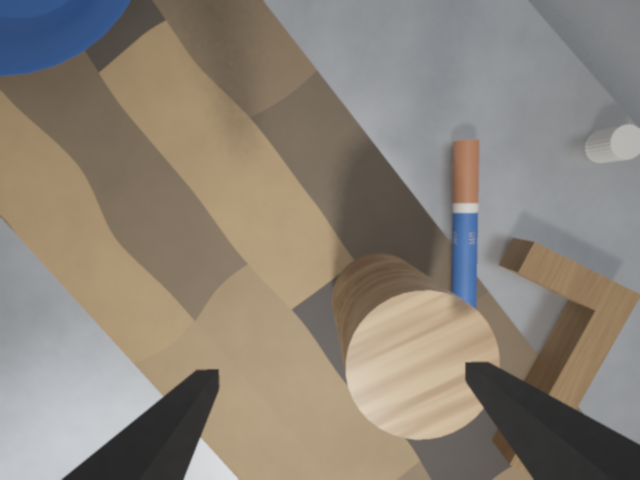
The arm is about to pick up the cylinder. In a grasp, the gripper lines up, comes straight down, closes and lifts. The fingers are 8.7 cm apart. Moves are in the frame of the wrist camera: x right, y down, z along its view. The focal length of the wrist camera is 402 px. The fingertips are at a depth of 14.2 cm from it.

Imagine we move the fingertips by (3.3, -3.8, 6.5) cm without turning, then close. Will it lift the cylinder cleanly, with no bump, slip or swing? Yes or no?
No
